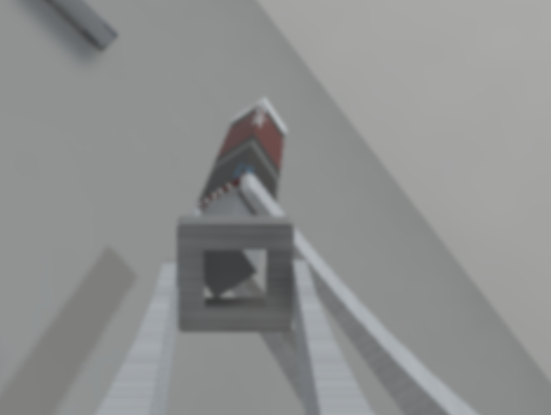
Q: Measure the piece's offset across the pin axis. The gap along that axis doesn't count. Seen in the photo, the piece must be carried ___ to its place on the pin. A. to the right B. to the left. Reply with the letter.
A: B

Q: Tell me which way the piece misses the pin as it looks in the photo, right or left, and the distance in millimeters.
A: Right, 2.5 millimeters

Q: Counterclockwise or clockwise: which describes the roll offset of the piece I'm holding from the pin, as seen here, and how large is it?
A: Clockwise, 35°.

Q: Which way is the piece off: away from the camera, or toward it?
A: toward
